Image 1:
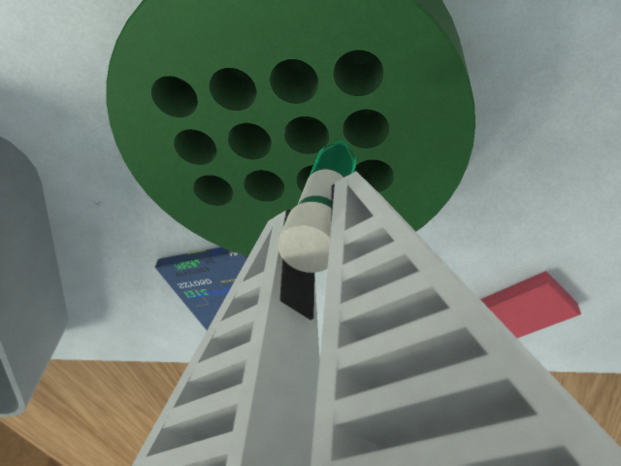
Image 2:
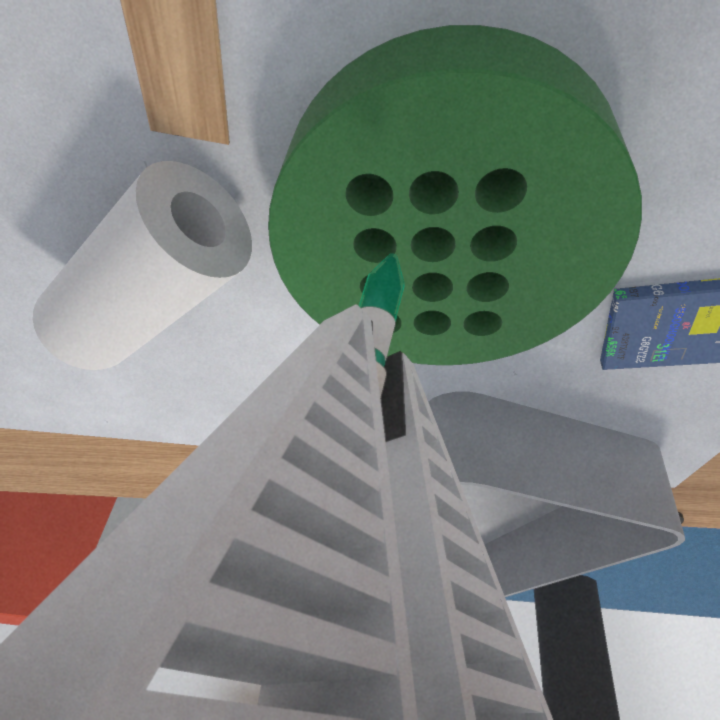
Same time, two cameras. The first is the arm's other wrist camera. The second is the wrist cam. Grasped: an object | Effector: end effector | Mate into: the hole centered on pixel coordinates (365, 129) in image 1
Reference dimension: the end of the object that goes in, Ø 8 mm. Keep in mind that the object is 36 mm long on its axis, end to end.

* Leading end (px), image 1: (342, 144)
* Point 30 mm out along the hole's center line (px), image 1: (363, 213)
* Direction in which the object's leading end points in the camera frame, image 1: [0.21, -0.60, 0.77]
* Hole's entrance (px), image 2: (433, 193)
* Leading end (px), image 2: (393, 256)
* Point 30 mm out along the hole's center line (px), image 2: (430, 285)
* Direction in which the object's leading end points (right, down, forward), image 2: [0.24, -0.84, 0.48]
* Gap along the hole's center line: 17 mm
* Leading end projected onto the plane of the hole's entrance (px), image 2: (398, 208)
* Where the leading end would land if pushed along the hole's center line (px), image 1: (345, 101)
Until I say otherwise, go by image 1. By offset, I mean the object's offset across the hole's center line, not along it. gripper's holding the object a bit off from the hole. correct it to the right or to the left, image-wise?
to the right
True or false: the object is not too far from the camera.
True
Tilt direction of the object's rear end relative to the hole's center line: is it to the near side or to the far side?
Near side
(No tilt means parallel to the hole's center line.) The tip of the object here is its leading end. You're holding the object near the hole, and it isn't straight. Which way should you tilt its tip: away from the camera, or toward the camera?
toward
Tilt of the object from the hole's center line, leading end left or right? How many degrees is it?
Right, 6 degrees
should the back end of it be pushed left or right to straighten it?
right
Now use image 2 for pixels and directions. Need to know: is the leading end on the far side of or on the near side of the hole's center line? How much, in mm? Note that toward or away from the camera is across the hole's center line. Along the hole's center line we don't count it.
Far side, 4 mm
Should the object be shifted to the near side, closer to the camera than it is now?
Yes
